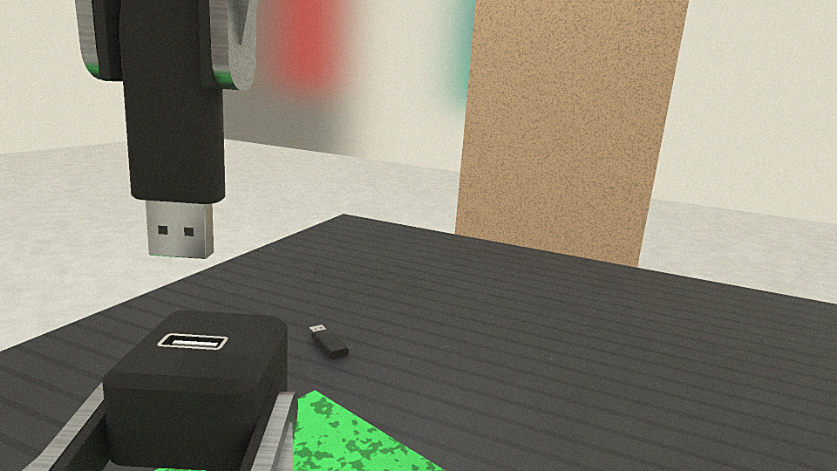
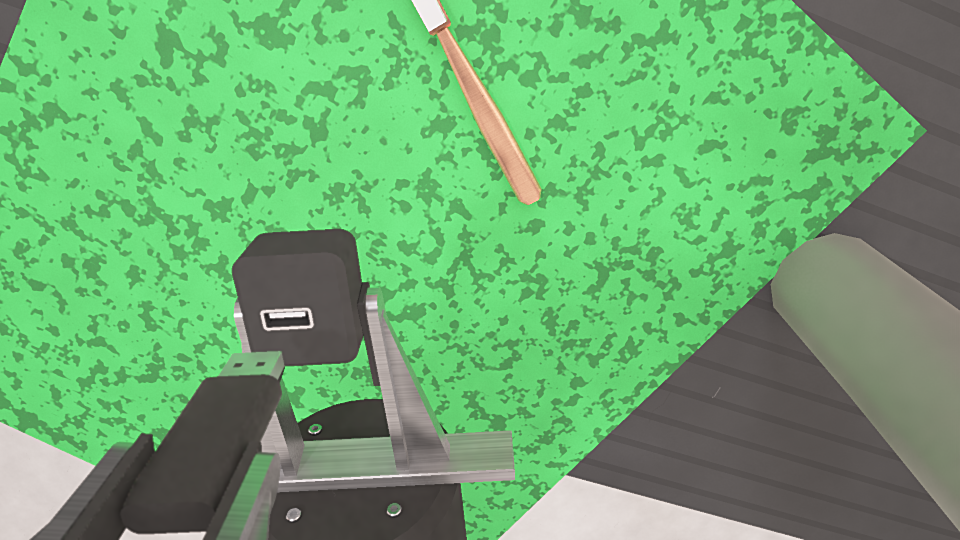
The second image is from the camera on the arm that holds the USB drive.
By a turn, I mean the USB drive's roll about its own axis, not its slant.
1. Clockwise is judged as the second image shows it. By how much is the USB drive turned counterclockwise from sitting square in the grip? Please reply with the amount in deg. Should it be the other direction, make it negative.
9
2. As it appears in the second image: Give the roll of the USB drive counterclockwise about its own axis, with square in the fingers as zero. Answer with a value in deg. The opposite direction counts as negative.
9
